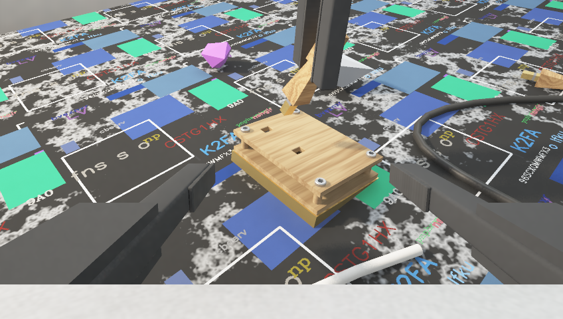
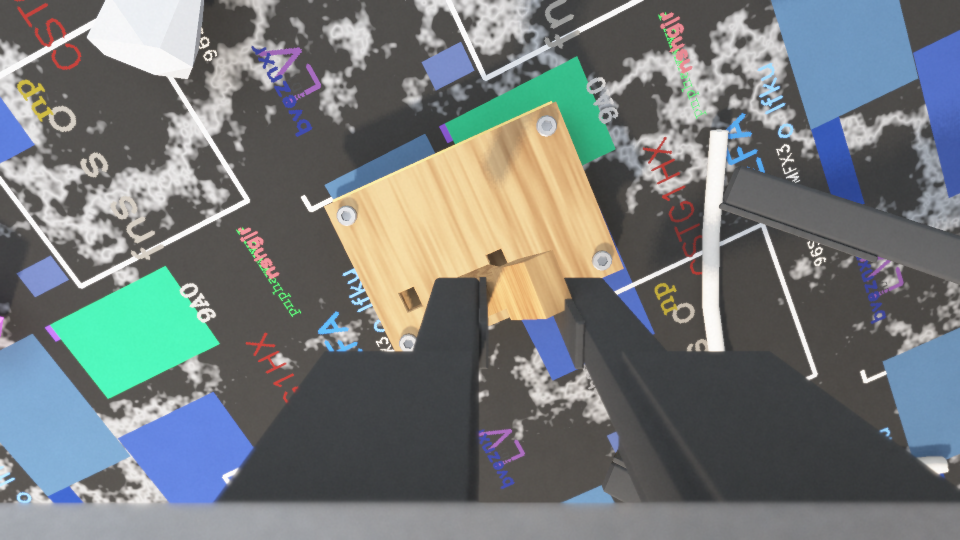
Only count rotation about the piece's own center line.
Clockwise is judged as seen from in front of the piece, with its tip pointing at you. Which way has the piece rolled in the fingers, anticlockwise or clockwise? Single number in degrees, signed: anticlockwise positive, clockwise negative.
-23

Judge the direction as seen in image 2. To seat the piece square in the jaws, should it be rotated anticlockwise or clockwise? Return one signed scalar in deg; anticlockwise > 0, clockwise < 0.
-23

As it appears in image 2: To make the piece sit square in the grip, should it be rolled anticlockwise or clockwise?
clockwise
